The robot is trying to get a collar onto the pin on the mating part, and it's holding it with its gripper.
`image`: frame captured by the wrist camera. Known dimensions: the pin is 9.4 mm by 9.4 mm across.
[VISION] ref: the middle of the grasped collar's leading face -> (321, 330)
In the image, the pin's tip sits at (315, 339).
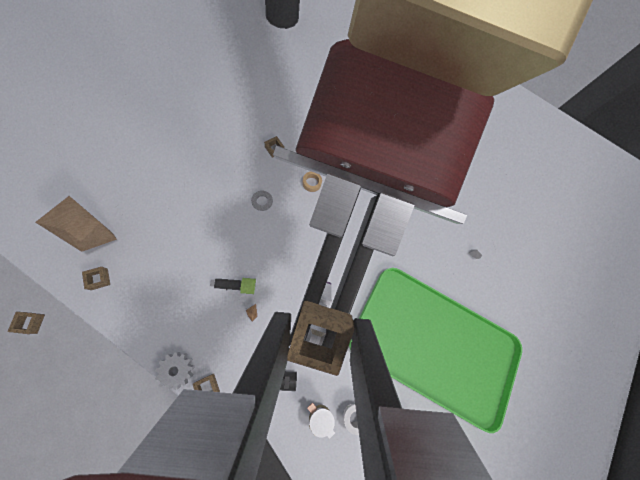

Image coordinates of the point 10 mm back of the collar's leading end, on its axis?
(320, 339)
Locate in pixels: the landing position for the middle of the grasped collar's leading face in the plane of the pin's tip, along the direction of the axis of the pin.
(321, 323)
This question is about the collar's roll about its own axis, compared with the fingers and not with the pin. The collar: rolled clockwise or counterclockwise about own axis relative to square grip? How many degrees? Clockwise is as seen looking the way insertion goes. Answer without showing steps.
Clockwise, 13°
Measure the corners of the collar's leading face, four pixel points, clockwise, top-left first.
(304, 299), (353, 314), (337, 359), (290, 345)
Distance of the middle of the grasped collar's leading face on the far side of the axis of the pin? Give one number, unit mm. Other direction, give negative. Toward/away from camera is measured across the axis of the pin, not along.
-9.9
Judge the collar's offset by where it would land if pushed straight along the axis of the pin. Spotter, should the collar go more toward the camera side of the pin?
No
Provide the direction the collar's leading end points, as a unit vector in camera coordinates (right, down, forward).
[0.04, -0.14, 0.99]
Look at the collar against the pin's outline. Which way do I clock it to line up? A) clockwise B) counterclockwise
A
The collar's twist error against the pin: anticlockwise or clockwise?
The twist error is anticlockwise.
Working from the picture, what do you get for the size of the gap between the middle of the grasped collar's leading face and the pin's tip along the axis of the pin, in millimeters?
9.0 mm
